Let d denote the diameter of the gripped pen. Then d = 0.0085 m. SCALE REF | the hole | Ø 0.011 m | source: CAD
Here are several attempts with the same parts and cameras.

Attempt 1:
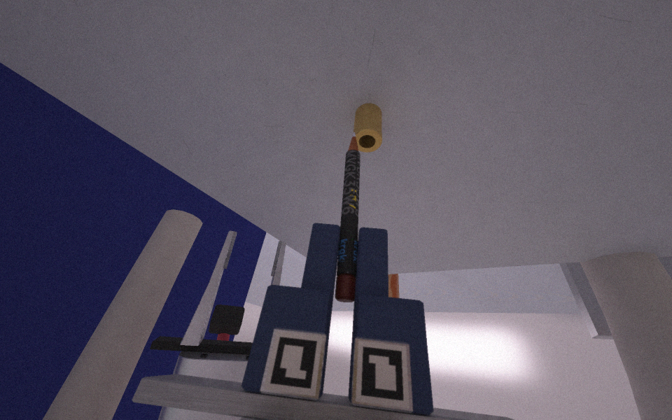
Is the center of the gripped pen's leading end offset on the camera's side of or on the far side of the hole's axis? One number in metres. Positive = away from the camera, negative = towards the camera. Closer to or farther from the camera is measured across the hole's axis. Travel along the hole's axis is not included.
-0.0089
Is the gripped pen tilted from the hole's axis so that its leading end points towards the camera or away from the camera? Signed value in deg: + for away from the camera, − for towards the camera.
-1
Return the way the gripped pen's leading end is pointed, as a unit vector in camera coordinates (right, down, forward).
[0.07, -0.84, 0.53]

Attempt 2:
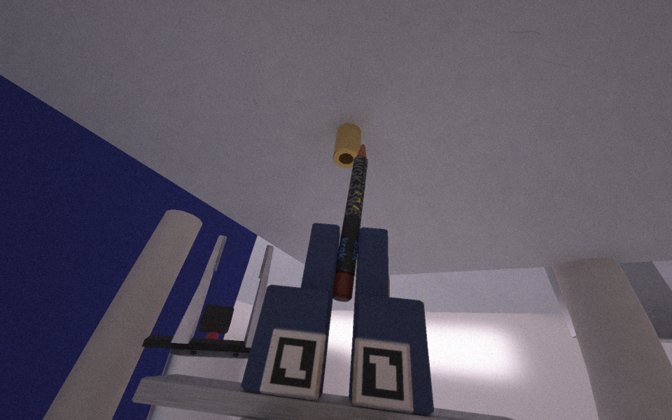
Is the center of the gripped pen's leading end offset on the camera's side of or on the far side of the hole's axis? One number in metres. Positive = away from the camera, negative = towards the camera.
-0.0208
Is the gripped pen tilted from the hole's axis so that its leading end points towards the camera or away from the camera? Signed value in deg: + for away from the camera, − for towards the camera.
3
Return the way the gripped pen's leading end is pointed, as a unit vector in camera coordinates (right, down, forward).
[0.15, -0.79, 0.59]

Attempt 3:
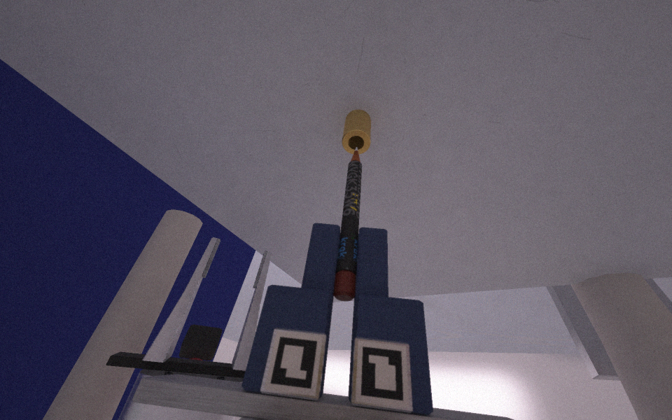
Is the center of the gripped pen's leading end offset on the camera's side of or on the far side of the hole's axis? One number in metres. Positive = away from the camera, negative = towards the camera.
0.0002
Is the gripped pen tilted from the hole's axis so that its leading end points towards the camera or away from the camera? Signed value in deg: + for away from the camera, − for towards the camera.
0
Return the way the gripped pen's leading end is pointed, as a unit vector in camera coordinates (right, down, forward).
[0.10, -0.75, 0.66]

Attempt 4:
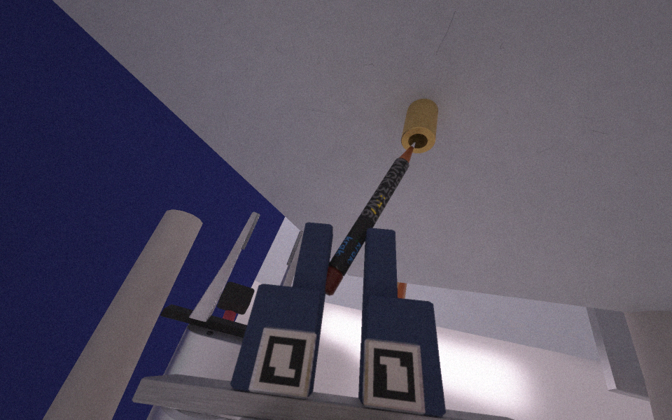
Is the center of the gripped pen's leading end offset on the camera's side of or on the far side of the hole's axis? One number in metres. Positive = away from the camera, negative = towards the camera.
0.0011
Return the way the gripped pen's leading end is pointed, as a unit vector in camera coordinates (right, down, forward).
[0.52, -0.73, 0.44]

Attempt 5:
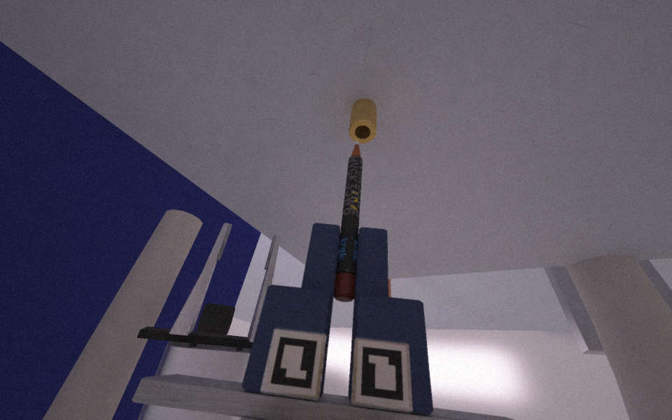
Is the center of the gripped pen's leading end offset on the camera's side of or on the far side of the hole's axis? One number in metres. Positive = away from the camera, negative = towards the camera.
-0.0043
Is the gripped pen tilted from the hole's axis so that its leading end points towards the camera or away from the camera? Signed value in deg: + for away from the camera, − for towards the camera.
0
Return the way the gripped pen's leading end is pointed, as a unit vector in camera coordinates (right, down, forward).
[0.10, -0.79, 0.60]

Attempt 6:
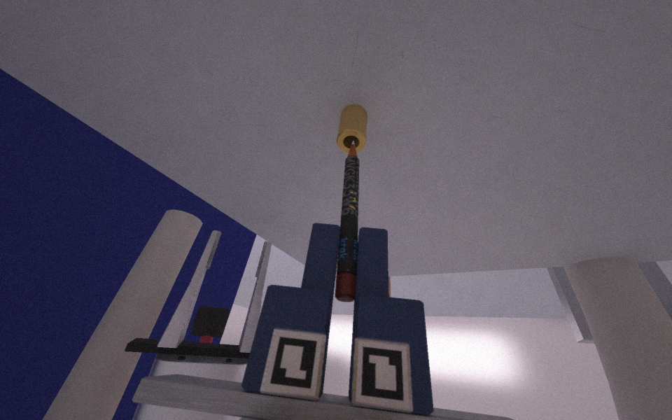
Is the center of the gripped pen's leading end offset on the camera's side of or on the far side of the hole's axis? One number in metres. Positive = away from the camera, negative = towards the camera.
-0.0024
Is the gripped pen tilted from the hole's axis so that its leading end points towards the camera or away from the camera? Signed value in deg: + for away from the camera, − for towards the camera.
3
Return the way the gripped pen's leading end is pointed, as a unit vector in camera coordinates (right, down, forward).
[0.07, -0.79, 0.61]

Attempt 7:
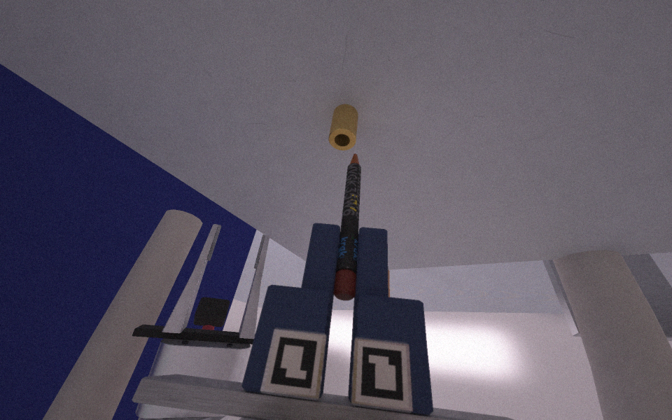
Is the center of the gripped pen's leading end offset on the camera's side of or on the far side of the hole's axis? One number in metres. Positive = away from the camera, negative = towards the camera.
-0.0015
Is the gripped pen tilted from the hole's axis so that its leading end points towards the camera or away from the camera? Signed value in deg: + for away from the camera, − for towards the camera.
10
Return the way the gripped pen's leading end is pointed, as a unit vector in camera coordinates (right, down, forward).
[0.09, -0.72, 0.69]

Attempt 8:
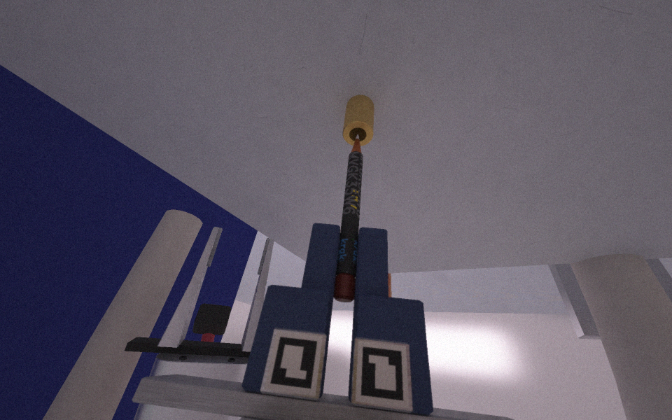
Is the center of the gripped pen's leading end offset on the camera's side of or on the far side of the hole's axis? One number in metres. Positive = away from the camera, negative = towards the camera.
0.0000
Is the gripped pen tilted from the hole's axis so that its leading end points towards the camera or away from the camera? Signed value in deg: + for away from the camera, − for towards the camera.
0
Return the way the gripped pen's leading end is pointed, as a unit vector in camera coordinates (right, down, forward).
[0.10, -0.83, 0.55]
